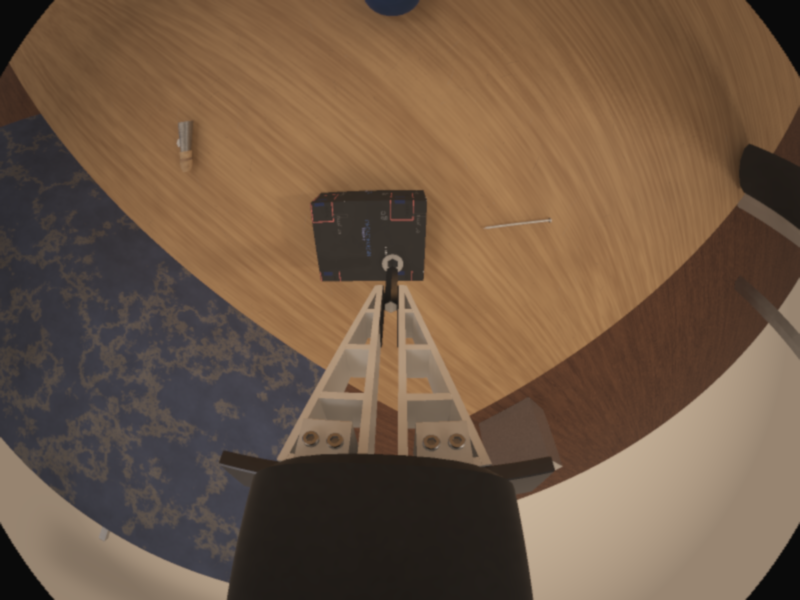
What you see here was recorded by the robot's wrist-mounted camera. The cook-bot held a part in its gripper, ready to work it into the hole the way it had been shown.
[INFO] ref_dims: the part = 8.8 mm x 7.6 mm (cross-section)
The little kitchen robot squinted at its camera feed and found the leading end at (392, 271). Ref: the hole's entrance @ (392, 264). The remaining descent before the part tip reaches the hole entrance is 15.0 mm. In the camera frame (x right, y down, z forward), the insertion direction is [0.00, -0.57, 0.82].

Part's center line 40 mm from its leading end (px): (390, 305)
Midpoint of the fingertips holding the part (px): (391, 296)
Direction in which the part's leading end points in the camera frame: [0.00, -0.57, 0.82]
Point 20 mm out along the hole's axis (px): (391, 277)
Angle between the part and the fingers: 0 deg
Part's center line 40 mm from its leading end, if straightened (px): (390, 305)
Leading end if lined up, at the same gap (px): (392, 274)
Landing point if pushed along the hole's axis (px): (392, 261)
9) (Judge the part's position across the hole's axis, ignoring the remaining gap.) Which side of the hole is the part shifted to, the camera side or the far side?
The camera side, 2.2 mm.
